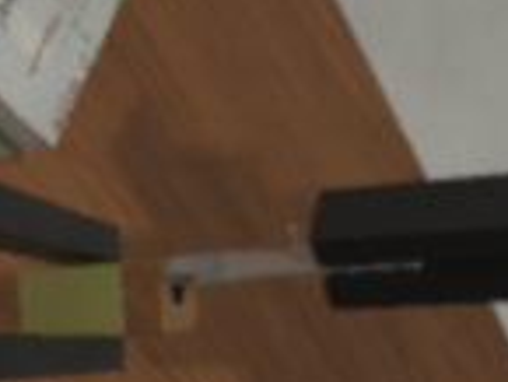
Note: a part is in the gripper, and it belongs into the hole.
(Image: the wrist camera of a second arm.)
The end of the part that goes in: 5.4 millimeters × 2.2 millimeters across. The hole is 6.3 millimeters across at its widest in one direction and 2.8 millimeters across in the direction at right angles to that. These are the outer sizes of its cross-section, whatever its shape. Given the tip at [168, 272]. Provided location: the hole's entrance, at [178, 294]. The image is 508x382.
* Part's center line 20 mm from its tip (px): [299, 260]
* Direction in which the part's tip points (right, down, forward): [-0.90, 0.04, 0.44]
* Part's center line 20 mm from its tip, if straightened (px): [299, 264]
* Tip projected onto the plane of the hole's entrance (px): [164, 272]
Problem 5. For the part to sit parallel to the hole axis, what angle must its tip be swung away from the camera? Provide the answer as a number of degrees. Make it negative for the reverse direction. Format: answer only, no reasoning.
0
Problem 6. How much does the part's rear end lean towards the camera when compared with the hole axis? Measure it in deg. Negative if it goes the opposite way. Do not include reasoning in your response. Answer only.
0
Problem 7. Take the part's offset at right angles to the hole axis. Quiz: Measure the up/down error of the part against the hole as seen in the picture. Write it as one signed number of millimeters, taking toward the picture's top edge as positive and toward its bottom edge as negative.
+4 mm
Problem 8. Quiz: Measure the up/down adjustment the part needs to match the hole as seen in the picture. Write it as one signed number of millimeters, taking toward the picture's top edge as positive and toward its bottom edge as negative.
-4 mm
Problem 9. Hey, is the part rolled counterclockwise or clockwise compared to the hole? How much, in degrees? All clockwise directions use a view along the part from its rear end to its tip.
Unclear from this view: somewhere between 7° clockwise and 39° counterclockwise. A closer look or another angle would help.
